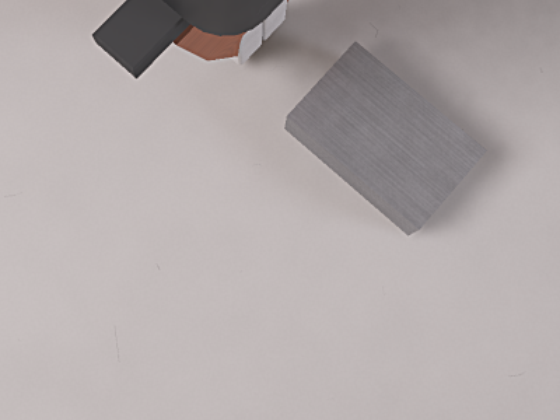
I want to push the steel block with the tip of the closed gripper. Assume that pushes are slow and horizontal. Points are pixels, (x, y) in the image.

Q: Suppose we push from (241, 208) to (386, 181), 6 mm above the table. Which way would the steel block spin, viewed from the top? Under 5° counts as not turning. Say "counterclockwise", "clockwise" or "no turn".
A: counterclockwise
